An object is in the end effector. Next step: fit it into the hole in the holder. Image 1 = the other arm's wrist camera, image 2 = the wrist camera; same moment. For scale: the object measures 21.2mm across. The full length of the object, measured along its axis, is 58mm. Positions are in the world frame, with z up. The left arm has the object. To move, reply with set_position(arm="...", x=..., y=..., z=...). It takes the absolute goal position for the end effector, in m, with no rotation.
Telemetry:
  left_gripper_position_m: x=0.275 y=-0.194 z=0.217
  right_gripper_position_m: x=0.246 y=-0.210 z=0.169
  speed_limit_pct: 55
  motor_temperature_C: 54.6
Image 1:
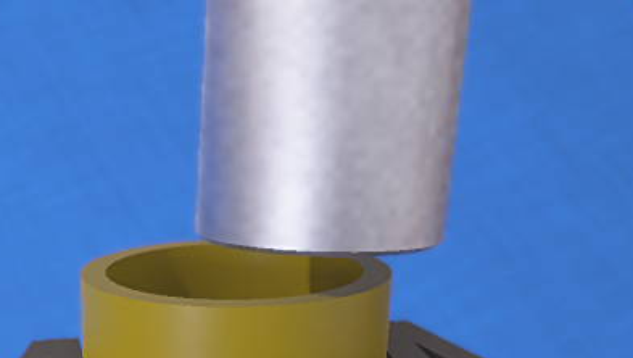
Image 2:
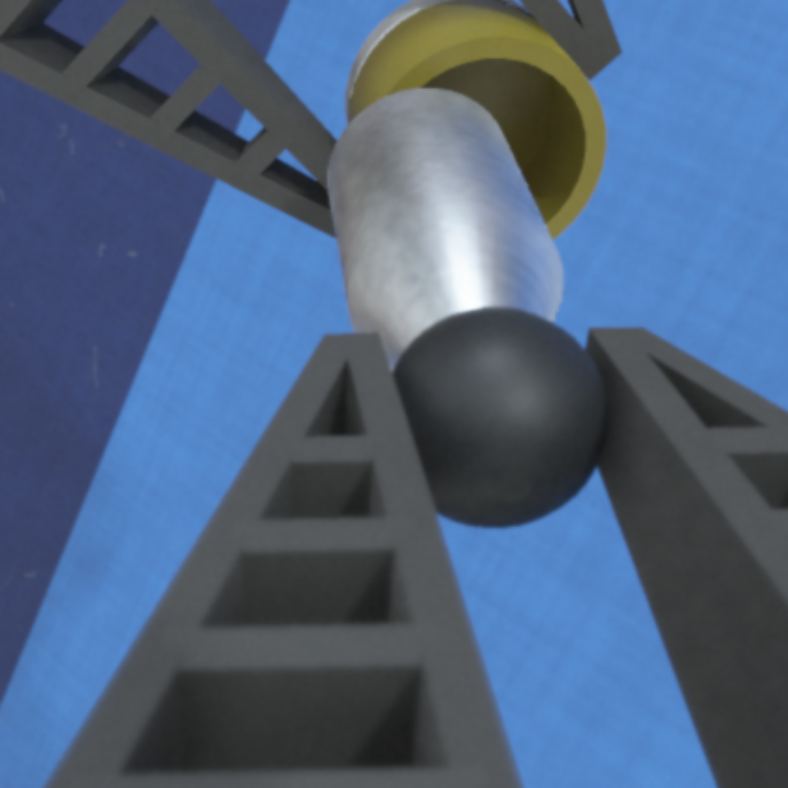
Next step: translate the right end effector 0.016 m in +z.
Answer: set_position(arm="right", x=0.246, y=-0.210, z=0.185)
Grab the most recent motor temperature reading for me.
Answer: 54.6 C
